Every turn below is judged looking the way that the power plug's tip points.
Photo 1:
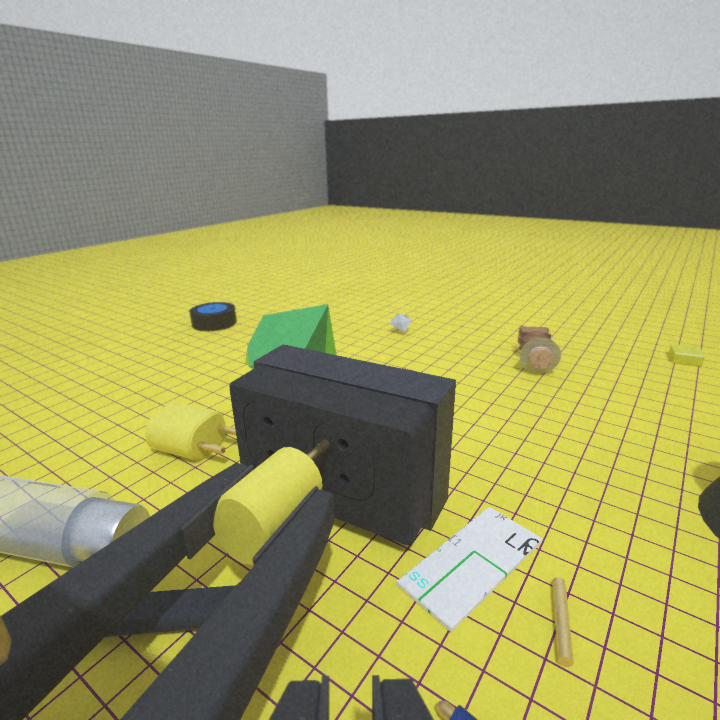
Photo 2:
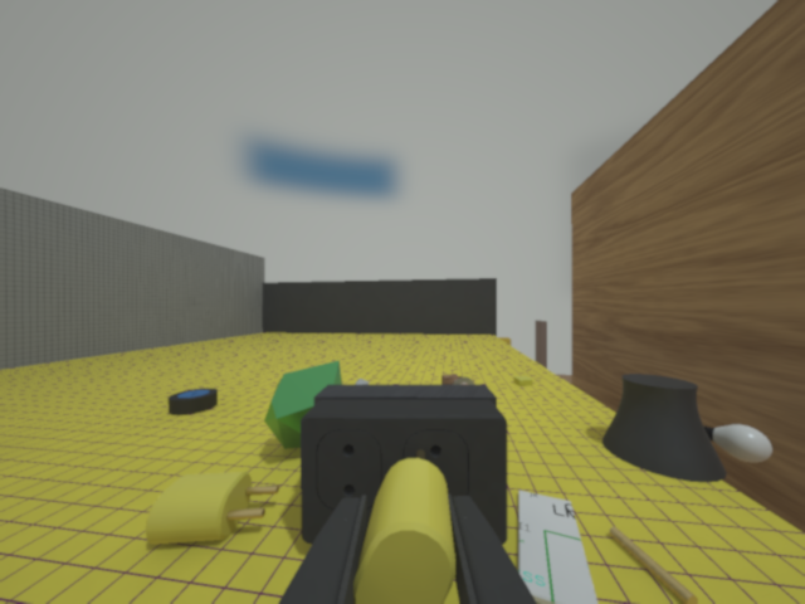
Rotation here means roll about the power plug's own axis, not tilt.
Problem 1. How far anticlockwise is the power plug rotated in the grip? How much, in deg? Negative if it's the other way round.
-25
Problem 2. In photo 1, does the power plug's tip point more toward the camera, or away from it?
Away
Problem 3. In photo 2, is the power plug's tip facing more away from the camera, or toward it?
Away
